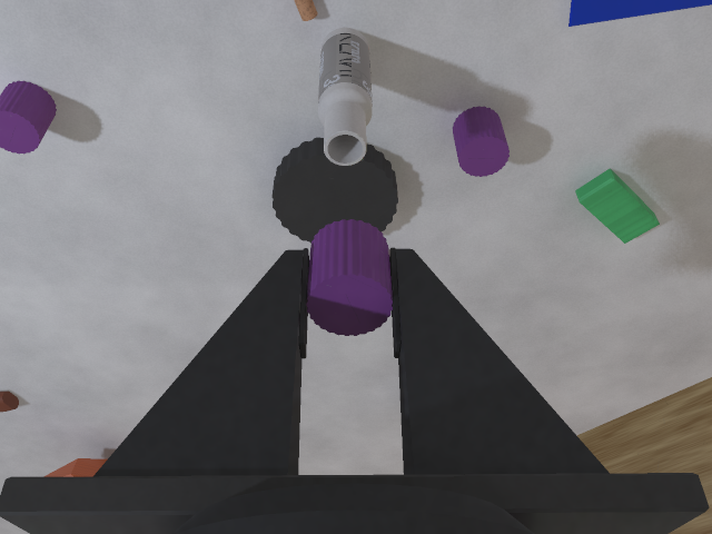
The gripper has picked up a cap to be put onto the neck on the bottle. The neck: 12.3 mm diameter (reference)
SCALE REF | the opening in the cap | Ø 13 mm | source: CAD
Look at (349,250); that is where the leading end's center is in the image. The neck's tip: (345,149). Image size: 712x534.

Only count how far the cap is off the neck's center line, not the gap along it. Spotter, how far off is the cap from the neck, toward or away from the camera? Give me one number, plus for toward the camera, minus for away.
+2.6 mm
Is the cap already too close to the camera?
Yes
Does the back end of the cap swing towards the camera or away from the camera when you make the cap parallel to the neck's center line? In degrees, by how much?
away, 7 degrees
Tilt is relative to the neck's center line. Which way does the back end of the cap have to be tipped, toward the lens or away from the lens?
Away from the lens
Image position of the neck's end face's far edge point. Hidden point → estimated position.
(345,166)
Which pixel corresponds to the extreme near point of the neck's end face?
(345,131)
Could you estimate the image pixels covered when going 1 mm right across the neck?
3.5
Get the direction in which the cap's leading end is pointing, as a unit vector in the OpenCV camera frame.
[0.00, -0.65, 0.76]
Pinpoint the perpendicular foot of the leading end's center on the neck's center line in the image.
(345,258)
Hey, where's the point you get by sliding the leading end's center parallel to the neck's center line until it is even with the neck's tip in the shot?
(348,141)
